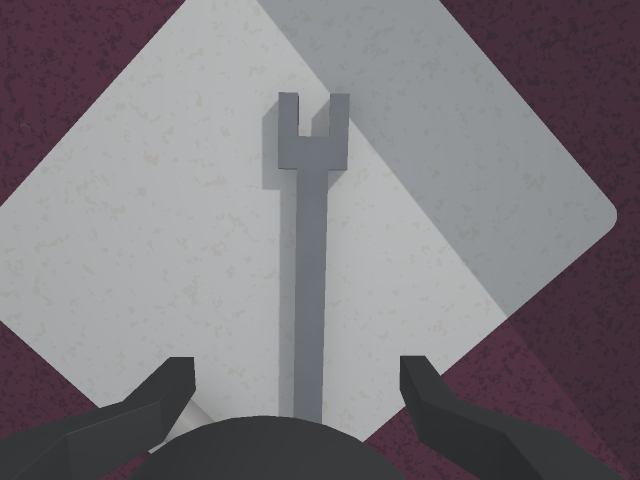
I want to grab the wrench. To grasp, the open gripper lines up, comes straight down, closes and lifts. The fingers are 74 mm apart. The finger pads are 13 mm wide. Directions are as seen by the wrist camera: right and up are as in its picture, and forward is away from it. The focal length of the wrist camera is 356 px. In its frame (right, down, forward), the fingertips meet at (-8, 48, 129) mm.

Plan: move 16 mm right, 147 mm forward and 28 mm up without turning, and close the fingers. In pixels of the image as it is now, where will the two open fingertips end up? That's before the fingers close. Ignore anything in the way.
(281, 266) and (377, 265)

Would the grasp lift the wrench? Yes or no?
Yes
